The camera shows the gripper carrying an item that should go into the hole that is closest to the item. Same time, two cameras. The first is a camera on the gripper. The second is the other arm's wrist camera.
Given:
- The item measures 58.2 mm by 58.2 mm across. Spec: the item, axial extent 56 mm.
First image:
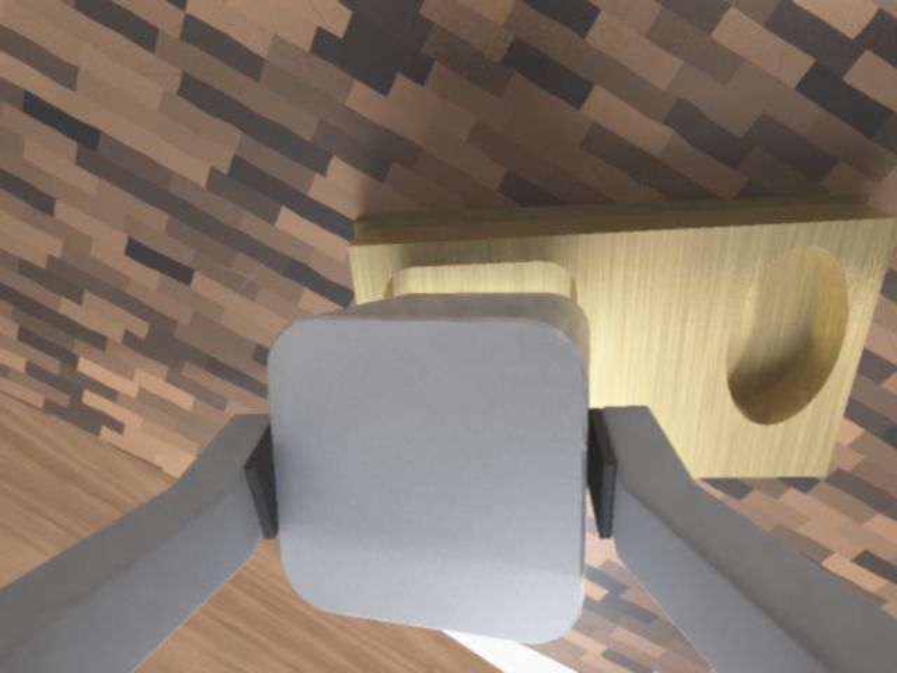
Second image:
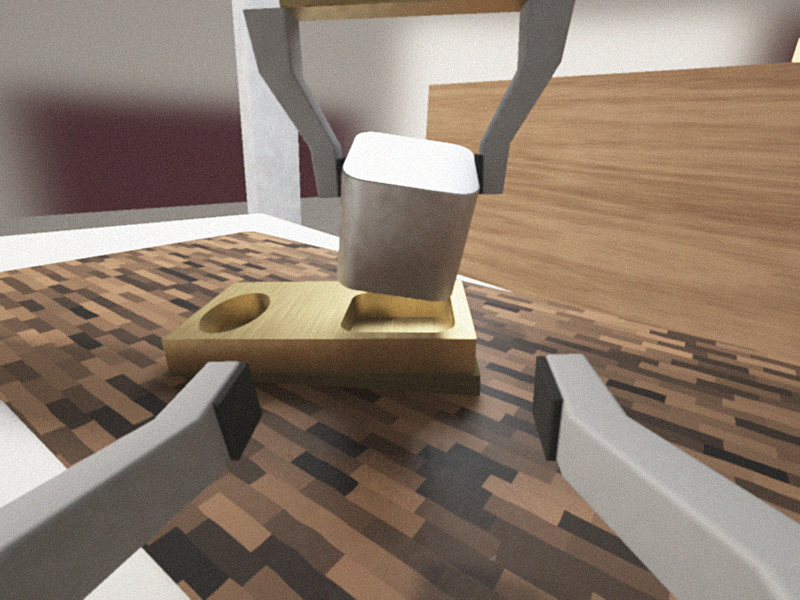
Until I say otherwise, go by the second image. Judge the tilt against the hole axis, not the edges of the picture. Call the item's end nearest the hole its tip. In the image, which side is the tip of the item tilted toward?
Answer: Left
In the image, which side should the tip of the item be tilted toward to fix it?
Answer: Right
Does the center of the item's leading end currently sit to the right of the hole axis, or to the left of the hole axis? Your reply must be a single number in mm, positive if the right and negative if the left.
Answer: 0
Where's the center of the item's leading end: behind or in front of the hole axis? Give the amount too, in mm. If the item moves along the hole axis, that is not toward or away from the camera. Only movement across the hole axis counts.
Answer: 0 mm
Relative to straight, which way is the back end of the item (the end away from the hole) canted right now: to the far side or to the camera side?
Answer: Camera side
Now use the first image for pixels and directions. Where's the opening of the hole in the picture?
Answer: (481,352)
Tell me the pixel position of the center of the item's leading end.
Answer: (480,398)
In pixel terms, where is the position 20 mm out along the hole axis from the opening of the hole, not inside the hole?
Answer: (480,385)
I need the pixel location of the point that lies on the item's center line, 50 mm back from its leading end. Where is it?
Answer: (427,466)
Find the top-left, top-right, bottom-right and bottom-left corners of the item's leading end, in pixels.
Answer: (380,295), (588,294), (585,505), (387,486)
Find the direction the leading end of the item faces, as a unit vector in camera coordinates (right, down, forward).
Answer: [0.26, -0.15, 0.95]
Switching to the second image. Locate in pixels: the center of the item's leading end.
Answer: (397,263)
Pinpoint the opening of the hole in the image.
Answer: (399,309)
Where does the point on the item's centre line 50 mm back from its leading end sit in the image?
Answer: (411,173)
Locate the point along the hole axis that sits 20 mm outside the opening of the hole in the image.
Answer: (398,275)
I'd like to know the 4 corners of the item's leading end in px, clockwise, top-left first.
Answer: (352,229), (449,243), (452,304), (334,287)
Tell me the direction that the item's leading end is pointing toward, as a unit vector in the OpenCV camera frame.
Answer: [-0.13, 0.77, 0.62]
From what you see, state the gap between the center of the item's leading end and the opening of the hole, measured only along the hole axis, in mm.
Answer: 27 mm
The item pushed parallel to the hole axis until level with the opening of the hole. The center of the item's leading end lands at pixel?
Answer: (399,309)
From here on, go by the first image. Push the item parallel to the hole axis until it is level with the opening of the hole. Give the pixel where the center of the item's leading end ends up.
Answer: (482,352)
